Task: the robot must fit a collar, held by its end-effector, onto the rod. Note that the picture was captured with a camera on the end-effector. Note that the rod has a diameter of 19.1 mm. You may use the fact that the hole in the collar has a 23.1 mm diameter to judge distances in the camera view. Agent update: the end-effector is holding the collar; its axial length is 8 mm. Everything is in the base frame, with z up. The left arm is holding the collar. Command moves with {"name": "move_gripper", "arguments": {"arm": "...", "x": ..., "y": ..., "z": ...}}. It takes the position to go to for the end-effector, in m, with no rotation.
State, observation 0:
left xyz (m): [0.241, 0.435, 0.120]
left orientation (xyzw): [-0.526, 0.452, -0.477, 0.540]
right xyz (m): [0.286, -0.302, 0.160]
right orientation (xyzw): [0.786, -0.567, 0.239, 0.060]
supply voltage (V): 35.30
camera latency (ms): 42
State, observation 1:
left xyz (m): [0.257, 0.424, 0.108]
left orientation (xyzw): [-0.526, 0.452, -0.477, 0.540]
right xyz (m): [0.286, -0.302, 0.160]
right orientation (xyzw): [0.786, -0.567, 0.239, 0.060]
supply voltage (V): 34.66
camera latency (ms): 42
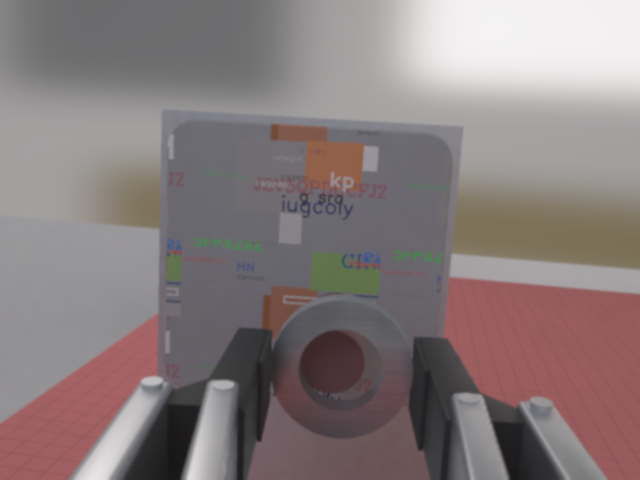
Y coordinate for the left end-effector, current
0.424 m
